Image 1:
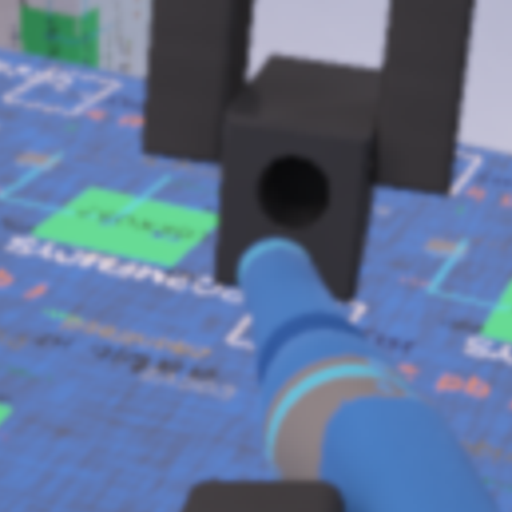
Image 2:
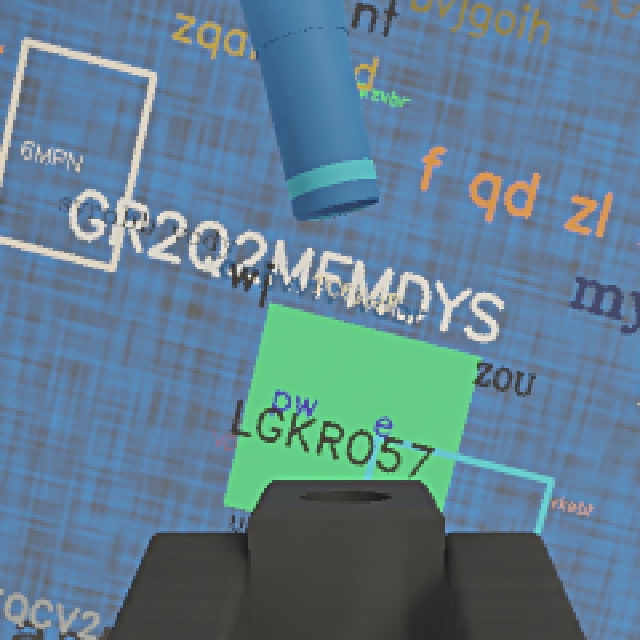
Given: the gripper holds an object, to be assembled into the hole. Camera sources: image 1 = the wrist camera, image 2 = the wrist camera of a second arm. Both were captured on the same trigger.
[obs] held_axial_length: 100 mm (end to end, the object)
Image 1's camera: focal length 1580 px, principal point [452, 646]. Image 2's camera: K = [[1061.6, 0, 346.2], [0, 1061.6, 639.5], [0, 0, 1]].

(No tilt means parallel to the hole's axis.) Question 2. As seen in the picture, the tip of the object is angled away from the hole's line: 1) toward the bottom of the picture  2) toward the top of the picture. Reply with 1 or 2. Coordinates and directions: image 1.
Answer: 2
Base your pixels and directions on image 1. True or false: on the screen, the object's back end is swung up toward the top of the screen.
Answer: False
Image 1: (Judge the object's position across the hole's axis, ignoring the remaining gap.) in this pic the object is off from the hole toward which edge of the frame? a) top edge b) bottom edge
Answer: b
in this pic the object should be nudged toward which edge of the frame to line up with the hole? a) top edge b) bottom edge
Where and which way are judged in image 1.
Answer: a
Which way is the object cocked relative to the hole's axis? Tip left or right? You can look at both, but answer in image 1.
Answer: Left
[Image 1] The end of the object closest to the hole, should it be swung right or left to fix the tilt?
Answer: It should be swung right.
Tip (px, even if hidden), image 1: [275, 276]
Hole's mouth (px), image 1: [293, 193]
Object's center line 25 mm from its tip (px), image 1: [306, 346]
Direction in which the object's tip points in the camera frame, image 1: [-0.22, -0.49, 0.84]
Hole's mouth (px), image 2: [344, 496]
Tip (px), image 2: [338, 210]
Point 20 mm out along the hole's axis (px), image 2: [344, 299]
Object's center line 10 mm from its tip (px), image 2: [315, 106]
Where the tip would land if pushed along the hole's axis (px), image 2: [338, 491]
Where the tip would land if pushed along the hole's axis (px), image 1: [296, 222]
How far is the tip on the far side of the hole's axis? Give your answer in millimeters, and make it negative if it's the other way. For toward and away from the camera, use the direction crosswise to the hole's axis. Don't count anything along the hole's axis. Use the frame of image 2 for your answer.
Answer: 4
